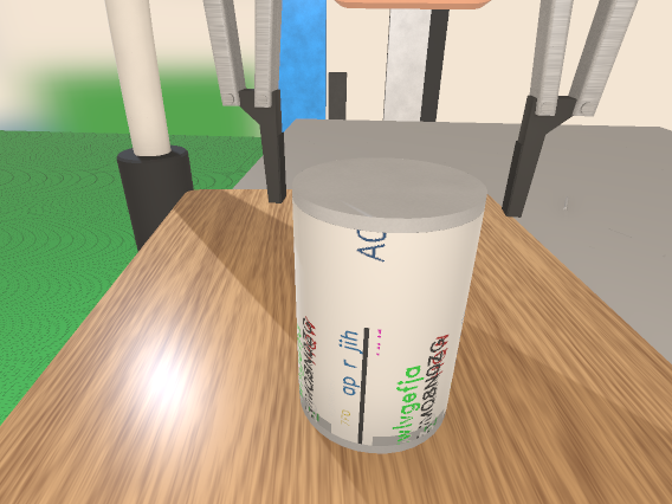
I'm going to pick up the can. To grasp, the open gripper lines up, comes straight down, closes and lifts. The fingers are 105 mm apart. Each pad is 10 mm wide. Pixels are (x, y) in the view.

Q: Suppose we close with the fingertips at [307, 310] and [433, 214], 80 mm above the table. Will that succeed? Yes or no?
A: Yes
